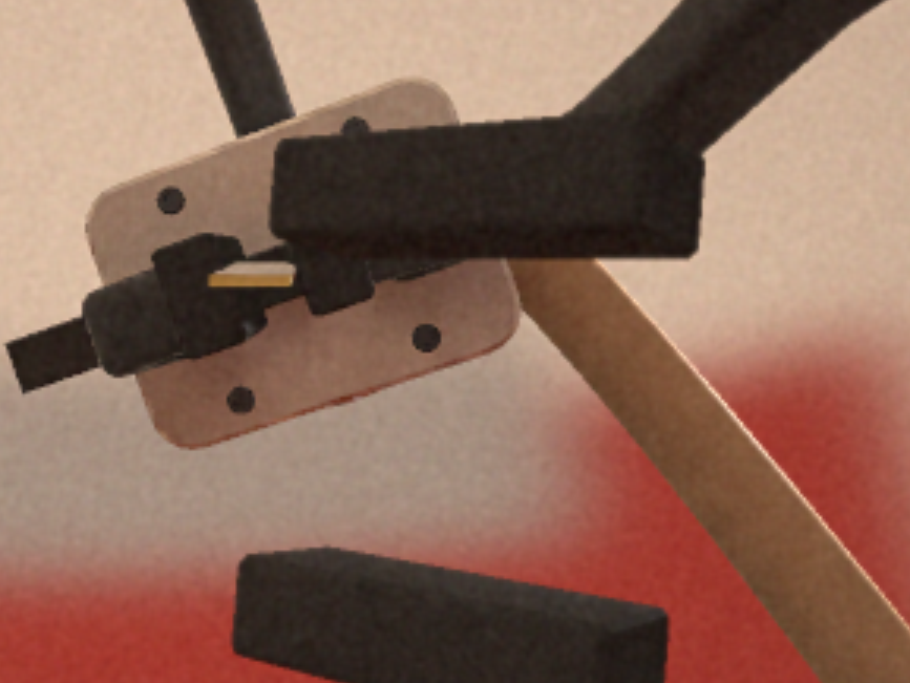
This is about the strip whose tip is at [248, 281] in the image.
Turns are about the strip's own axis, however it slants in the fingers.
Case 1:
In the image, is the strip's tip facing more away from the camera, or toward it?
toward

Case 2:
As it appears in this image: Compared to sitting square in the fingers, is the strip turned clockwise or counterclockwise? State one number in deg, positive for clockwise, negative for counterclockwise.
+20

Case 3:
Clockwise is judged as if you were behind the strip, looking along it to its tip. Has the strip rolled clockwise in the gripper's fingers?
no

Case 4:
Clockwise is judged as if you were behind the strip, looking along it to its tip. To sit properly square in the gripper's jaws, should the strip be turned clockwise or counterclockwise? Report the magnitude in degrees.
20° clockwise
